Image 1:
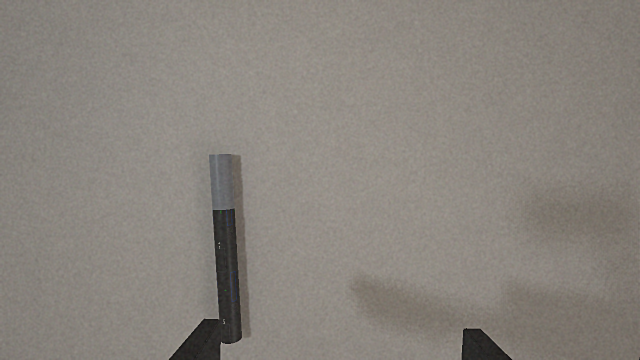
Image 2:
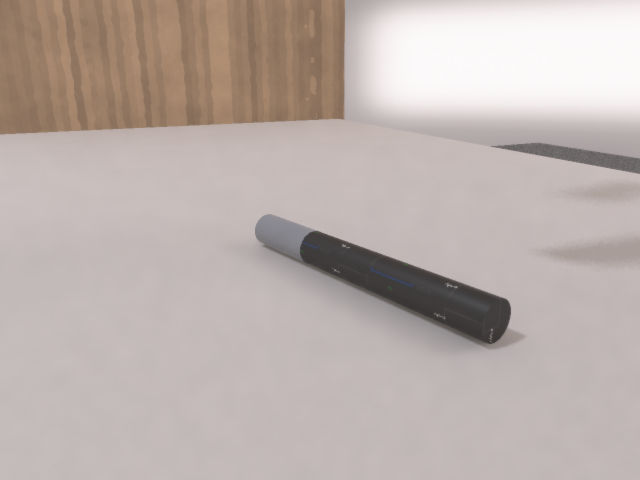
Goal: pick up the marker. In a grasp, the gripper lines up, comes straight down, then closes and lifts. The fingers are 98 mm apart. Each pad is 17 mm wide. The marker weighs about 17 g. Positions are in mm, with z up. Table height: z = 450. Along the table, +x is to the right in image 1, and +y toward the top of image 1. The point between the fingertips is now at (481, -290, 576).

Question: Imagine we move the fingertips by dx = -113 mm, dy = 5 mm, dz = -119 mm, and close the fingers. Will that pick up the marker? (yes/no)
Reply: yes
